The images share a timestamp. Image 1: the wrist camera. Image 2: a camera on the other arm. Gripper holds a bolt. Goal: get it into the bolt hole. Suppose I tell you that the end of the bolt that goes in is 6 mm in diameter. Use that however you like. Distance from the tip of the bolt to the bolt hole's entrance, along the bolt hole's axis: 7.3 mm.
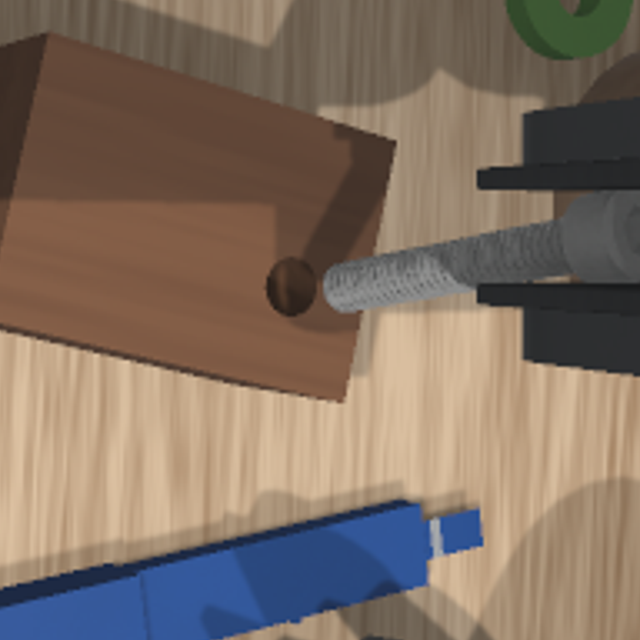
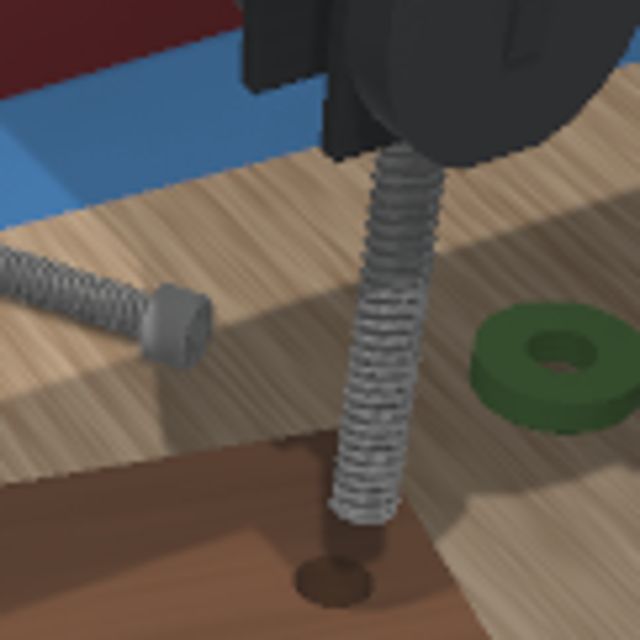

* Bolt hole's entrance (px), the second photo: [333, 581]
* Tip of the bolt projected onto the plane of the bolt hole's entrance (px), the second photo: [354, 573]
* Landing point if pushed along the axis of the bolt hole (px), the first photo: [307, 286]
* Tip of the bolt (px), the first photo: [341, 288]

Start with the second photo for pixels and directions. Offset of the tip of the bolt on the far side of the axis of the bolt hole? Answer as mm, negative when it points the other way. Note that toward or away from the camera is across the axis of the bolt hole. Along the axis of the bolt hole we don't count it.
1.5

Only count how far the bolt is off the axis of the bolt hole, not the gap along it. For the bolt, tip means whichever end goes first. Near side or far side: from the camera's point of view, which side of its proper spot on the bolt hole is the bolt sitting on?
Far side

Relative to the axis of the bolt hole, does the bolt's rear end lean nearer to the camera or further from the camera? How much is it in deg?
11 deg further

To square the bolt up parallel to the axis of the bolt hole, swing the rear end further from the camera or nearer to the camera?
Nearer
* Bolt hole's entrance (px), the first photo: [291, 286]
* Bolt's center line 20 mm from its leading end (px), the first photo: [460, 265]
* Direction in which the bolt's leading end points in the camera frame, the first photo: [-0.49, 0.15, 0.86]
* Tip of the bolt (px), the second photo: [363, 509]
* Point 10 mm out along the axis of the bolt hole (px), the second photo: [344, 493]

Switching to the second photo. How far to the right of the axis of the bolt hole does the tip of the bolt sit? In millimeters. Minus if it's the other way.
1.8

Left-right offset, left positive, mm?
-1.8 mm
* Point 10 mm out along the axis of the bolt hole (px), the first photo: [336, 289]
